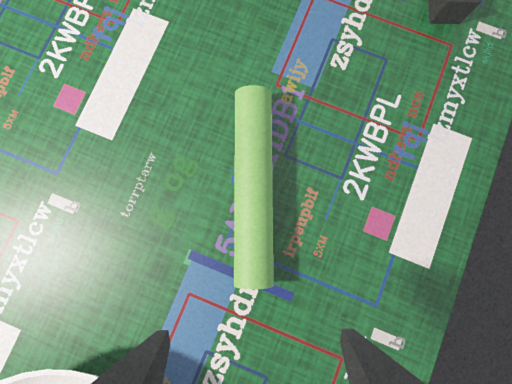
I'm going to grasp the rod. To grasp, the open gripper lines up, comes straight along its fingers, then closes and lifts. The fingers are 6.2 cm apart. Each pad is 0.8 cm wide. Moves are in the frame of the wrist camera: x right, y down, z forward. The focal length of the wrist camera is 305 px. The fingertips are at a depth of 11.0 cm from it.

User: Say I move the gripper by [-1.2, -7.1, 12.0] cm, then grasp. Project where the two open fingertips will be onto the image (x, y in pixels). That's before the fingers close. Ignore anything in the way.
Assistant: [198, 167] and [280, 166]

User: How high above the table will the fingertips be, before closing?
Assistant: 1.9 cm

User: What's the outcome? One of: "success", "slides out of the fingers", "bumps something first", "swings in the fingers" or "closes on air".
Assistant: success

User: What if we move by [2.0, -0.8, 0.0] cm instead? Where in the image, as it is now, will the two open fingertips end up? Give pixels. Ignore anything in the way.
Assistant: [224, 315] and [395, 313]

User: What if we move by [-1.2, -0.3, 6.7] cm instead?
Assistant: [182, 276] and [289, 275]
